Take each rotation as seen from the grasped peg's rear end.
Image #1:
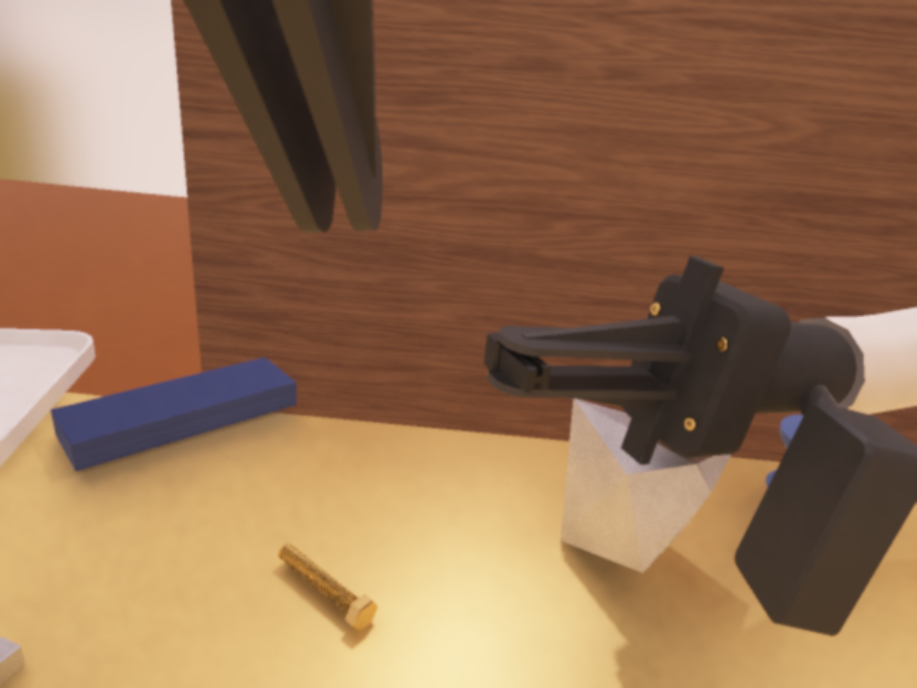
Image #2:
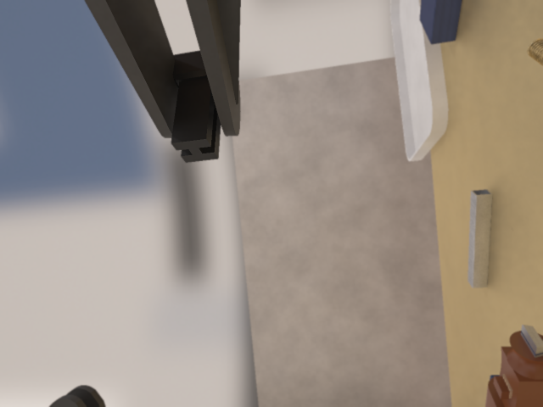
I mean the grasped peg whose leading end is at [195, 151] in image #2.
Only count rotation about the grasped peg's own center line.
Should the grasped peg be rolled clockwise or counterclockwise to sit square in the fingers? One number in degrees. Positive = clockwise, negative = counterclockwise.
-8.7
